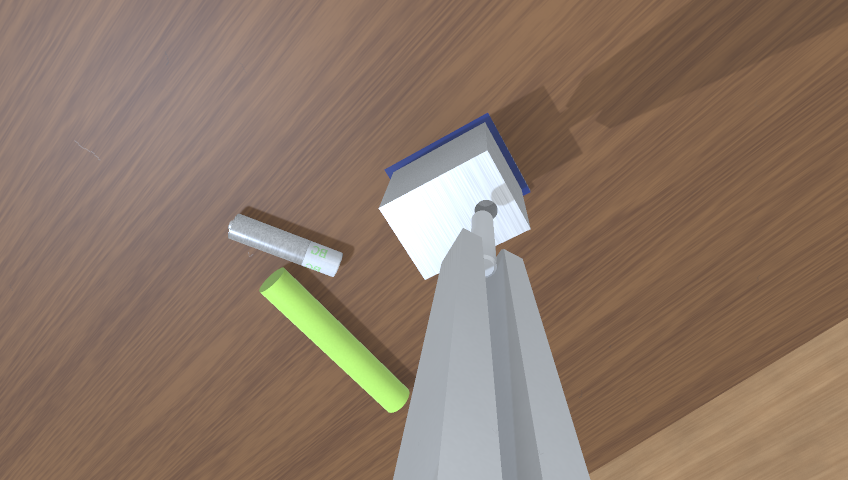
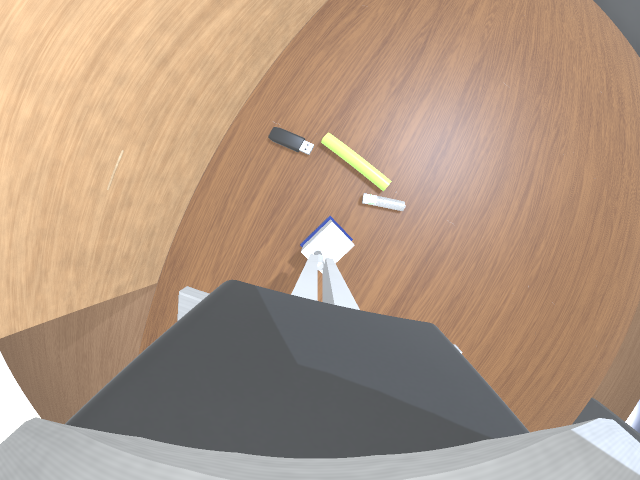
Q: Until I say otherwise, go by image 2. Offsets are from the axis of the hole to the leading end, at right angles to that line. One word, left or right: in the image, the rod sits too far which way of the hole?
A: right

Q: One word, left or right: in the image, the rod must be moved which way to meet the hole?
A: left

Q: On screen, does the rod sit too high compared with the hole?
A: No
